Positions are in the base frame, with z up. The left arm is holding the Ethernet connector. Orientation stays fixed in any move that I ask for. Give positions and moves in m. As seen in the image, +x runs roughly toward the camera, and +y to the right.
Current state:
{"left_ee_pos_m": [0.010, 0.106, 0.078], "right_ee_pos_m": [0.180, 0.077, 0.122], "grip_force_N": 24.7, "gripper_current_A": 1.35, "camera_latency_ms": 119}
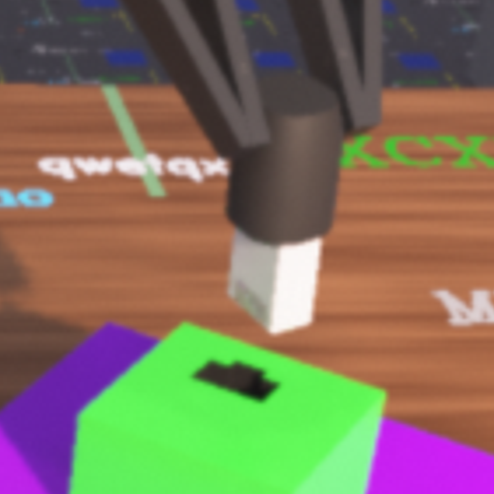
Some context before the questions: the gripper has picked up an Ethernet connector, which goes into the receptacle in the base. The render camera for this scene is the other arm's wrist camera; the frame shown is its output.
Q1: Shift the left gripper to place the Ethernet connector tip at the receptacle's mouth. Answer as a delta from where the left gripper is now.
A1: [-0.001, -0.003, -0.013]
